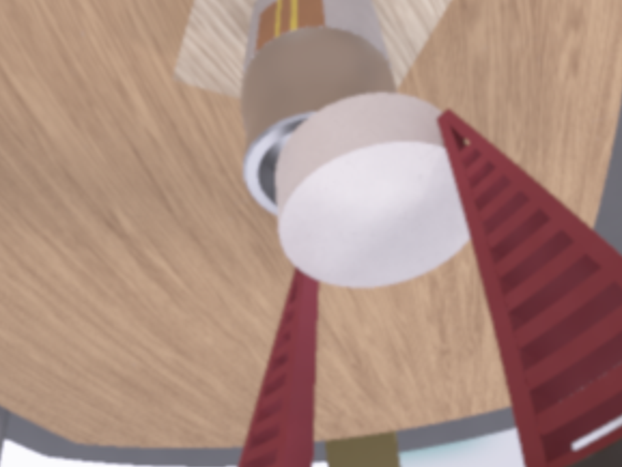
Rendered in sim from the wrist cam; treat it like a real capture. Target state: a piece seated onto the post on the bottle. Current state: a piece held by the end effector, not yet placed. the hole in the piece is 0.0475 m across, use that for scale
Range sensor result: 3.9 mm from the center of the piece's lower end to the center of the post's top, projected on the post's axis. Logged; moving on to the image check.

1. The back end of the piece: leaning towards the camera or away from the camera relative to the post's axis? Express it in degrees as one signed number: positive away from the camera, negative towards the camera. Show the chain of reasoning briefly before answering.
Leading end at (370, 172)
10 mm back along its center line: (377, 197)
If it were straight, that would be at (375, 200)
The difference has a component of 1.7 px towards the camera
At about 2.49 px/mm, that's 1.7 / 2.49 = 0.7 mm
Its back end leans asin(0.7 / 10) = 4° that way, so its leading end points away from the camera
Final answer: -4
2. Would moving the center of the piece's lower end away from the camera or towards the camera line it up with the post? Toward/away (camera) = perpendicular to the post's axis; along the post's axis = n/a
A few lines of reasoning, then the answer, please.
Leading end at (370, 172), post at (323, 176)
Gap along the axis ≈ 3.9 mm
Pushed straight on, it lands at (368, 162)
Its miss has a component of 8.6 px towards the camera
Scale that way ≈ 2.47 px/mm
Offset = 8.6 / 2.47 = 3.5 mm
Final answer: away
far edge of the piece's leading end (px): (375, 233)
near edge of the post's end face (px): (314, 117)
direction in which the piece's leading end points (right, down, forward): [-0.15, -0.59, 0.79]
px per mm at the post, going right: 3.5
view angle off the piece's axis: 43 degrees
